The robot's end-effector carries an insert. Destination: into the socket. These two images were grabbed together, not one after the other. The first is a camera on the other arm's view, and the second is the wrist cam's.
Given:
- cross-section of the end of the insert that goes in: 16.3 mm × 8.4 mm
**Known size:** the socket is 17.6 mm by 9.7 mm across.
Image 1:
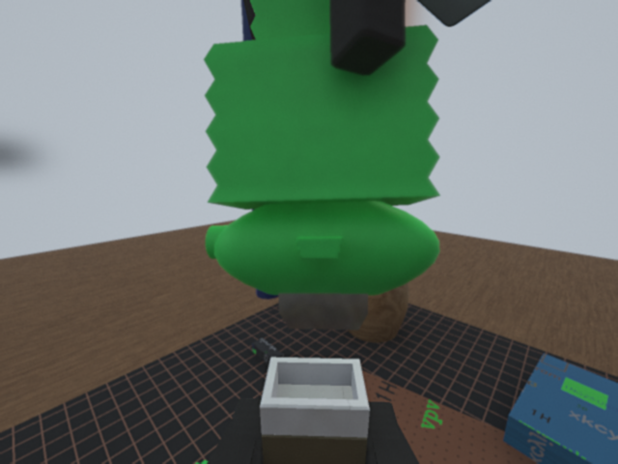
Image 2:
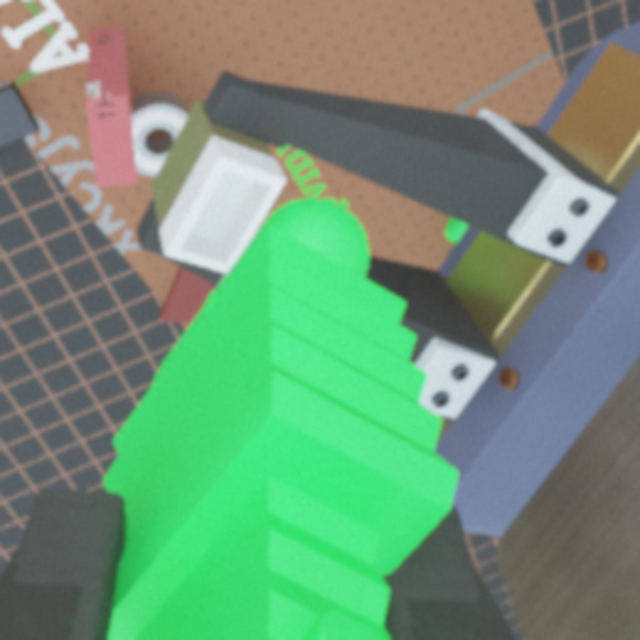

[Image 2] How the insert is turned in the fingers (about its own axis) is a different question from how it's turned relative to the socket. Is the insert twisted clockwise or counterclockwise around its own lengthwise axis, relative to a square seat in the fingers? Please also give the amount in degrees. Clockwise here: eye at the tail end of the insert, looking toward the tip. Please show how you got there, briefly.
Across its tip, its midline runs from x=237, y=256 to x=273, y=276
Square in the fingers, that would run from x=234, y=266 to x=277, y=267
So it's rolled about 31° clockwise
Answer: 31° clockwise
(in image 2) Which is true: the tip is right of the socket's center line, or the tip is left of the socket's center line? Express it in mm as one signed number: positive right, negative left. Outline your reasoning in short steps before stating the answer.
Tip at x=255, y=266, socket at x=226, y=218
Gap along the axis ≈ 14.9 mm
Pushed straight in, it lands at x=235, y=212
Its miss has a component of 11.0 px right
Scale that way ≈ 5.7 px/mm
Offset = 11.0 / 5.7 = 1.9 mm
Answer: 1.9
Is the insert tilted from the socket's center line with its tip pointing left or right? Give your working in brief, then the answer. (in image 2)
Tip at x=255, y=266
50 mm back along its center line: x=249, y=588
If it were straight, that would be at x=385, y=611
The difference has a component of 118.0 px left
At about 11.08 px/mm, that's 118.0 / 11.08 = 10.6 mm
Its tail end leans asin(10.6 / 50) = 12° that way, so its tip points right
Answer: Right
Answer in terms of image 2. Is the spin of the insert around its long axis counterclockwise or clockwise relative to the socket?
Clockwise
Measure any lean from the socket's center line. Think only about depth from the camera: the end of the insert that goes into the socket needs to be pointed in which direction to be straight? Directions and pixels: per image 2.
Toward the camera
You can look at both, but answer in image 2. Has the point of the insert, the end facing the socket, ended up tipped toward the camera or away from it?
Away from it
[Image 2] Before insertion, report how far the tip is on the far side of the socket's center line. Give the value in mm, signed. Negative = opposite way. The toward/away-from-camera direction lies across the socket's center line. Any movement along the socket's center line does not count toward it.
-0.6
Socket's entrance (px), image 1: x=314, y=379
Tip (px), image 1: x=324, y=323
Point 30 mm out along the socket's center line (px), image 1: x=316, y=249
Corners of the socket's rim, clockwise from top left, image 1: x=277, y=362, x=352, y=363, x=358, y=399, x=270, y=397
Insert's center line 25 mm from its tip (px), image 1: x=321, y=196
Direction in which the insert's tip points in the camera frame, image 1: [0.02, 1.00, 0.02]
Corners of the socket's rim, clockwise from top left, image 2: x=225, y=169, x=272, y=186, x=226, y=264, x=179, y=250
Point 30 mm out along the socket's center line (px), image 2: x=270, y=345
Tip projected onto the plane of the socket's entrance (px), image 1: x=322, y=383
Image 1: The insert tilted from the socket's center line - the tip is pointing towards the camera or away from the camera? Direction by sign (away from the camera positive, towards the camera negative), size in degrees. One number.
-16
